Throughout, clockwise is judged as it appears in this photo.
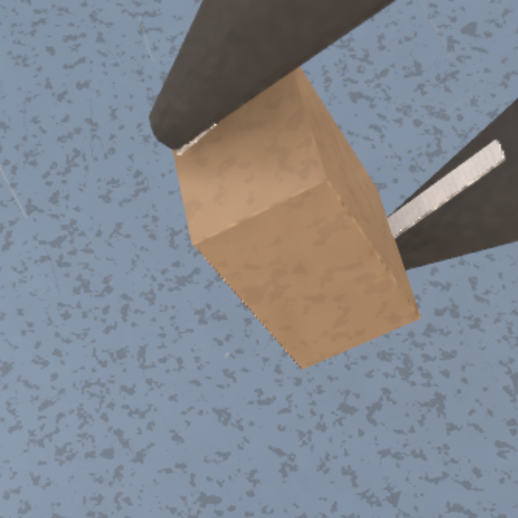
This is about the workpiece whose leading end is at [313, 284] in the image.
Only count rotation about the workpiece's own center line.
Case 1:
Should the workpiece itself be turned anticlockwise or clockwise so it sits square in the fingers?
anticlockwise
